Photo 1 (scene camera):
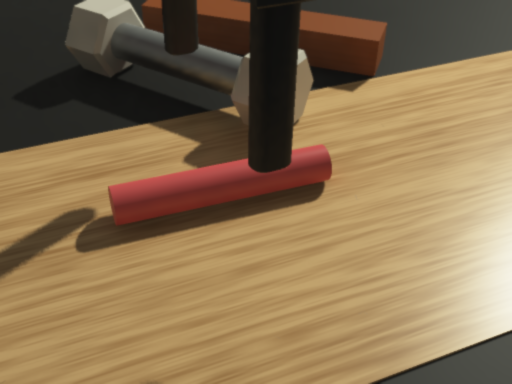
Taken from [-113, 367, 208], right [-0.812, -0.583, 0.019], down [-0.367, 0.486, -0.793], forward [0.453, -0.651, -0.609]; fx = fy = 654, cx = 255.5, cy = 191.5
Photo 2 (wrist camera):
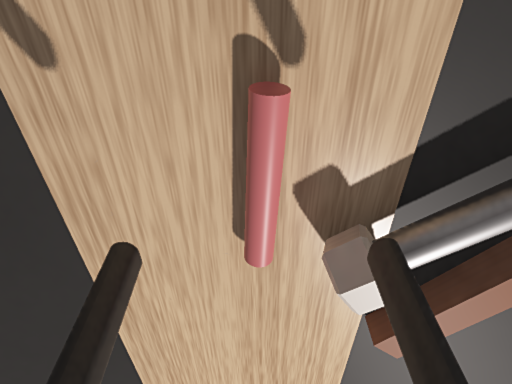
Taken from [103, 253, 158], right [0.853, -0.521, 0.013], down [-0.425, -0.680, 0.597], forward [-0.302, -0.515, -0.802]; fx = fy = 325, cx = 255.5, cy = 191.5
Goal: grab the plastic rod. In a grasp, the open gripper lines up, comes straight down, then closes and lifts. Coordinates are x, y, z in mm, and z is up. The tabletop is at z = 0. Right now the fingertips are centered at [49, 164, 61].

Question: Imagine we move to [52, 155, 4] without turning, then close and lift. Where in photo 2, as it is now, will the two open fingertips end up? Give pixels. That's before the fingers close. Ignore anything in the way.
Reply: [181, 187] and [348, 185]

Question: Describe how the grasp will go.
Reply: It's held firmly, and lifts cleanly.
